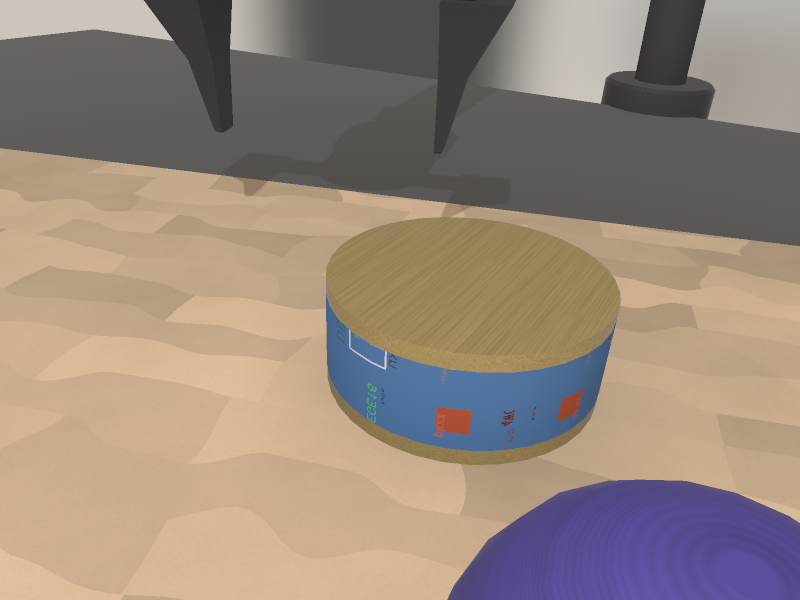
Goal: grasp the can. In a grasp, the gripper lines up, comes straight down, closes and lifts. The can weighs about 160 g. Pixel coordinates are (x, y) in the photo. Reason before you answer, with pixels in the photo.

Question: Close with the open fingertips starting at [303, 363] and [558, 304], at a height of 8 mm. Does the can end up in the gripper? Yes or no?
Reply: Way in: clear.
The fingers overlap it by 27 mm from their tips.
Width at the pads: 83 mm
Once gripped, the pads press on it about 5° from head-on.
Weight: about 160 g
Center of mass: [465, 323], 12 mm horizontally from the middle of where it's gripped
The pads can hold that.
Answer: Yes
